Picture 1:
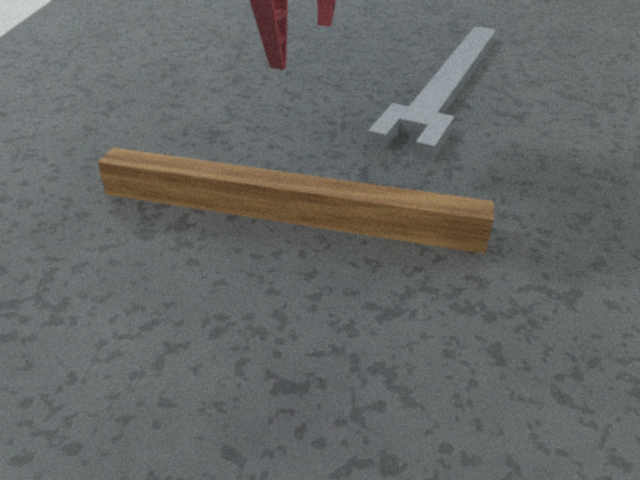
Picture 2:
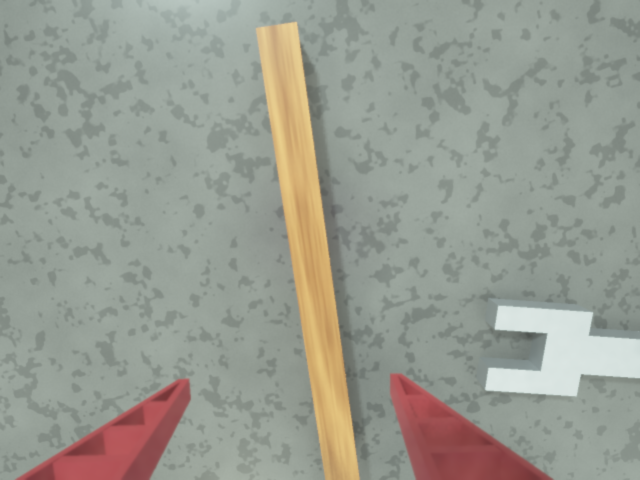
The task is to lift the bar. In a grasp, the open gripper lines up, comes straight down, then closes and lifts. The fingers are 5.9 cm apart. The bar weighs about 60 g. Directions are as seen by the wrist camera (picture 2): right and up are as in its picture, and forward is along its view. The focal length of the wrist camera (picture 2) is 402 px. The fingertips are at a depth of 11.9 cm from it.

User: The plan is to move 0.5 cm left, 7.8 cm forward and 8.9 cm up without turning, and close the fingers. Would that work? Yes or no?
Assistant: Yes
